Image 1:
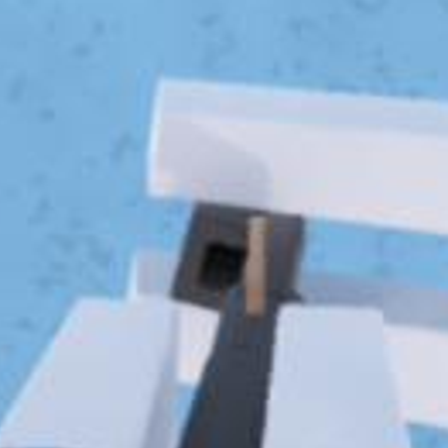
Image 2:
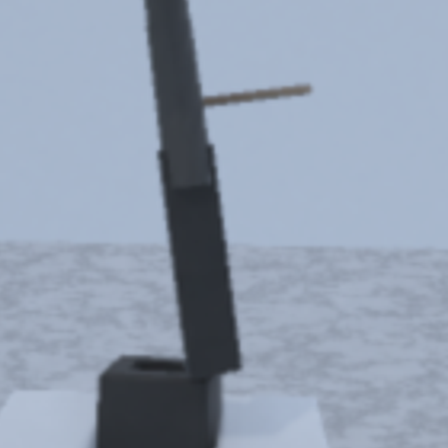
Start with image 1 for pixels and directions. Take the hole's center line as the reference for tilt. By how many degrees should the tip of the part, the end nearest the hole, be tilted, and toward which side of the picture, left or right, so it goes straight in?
3° to the left

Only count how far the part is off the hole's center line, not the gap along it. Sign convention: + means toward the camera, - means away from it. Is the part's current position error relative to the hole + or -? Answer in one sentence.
The error is +.

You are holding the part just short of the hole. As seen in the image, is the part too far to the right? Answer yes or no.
Yes

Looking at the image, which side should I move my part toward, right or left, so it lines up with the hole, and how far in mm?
Left, 5 mm

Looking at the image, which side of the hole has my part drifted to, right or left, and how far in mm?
Right, 5 mm

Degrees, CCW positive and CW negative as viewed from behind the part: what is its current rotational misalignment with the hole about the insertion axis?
14°

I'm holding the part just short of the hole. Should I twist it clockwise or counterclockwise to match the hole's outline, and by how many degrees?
Clockwise, 14 degrees.

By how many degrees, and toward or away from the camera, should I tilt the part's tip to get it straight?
9 degrees, away from the camera.
